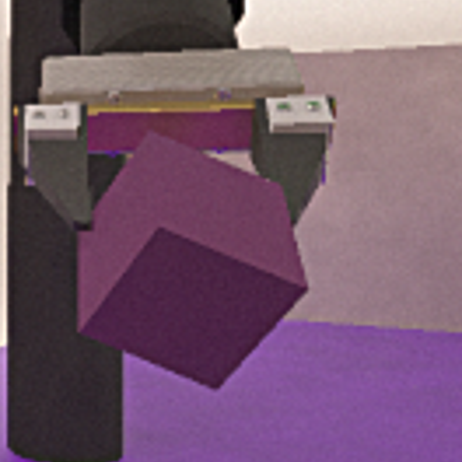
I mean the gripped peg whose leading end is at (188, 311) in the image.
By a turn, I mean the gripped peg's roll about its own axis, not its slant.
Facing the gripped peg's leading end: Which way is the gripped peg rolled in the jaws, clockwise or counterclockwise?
Clockwise

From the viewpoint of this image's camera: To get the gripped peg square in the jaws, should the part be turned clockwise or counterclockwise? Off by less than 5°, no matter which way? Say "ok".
Counterclockwise

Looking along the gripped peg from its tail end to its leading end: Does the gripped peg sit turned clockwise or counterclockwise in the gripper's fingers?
Counterclockwise

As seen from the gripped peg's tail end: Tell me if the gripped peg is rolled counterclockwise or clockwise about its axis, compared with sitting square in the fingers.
Counterclockwise
